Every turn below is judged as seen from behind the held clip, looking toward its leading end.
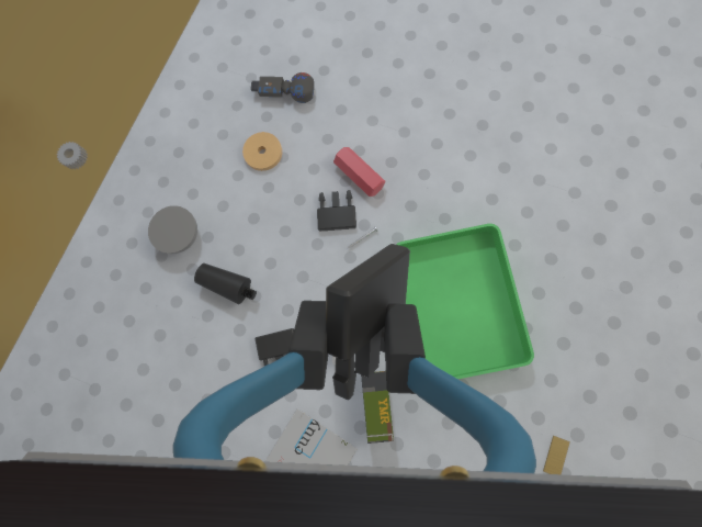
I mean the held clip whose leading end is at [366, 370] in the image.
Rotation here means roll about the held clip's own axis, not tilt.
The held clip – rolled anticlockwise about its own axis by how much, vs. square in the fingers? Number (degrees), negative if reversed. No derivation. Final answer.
-30
